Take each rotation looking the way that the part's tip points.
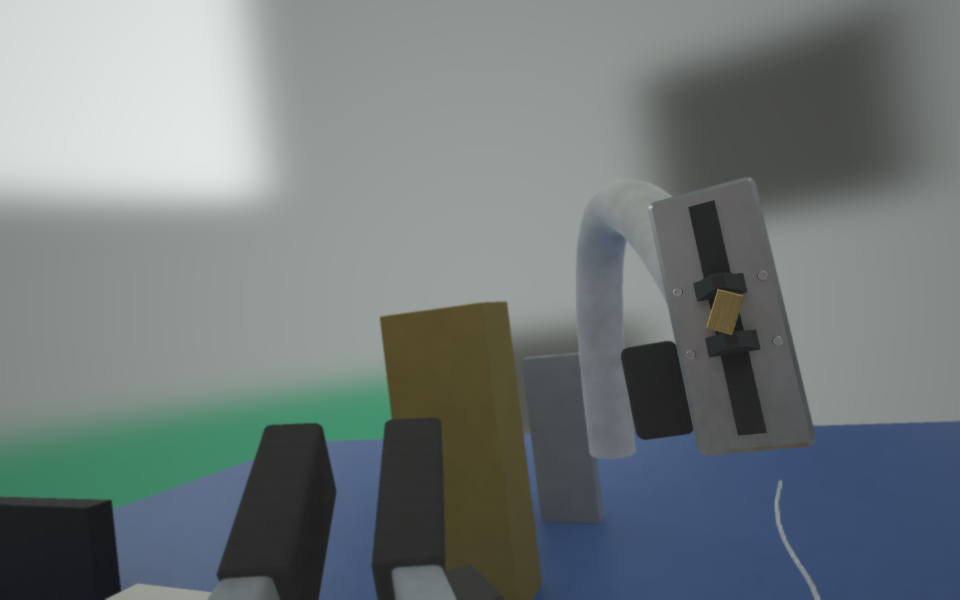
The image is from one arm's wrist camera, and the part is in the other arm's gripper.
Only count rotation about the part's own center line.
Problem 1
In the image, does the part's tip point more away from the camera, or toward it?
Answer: Toward
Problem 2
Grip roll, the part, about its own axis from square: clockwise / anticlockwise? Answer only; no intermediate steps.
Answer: Anticlockwise
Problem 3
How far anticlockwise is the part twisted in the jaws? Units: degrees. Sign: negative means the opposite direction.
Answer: +27
